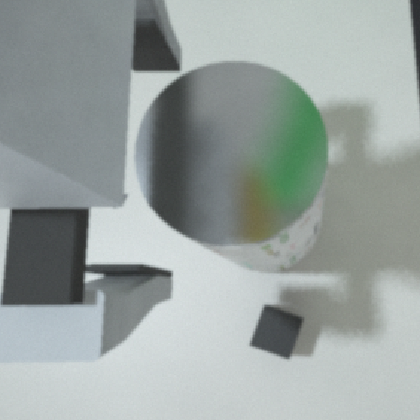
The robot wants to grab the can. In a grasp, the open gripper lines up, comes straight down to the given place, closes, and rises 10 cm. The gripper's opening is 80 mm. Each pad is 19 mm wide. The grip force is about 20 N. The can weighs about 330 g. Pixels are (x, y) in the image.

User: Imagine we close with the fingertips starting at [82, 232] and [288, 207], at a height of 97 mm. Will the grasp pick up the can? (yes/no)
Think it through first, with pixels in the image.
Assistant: Way in: a finger hits the can at [288, 165].
Answer: no
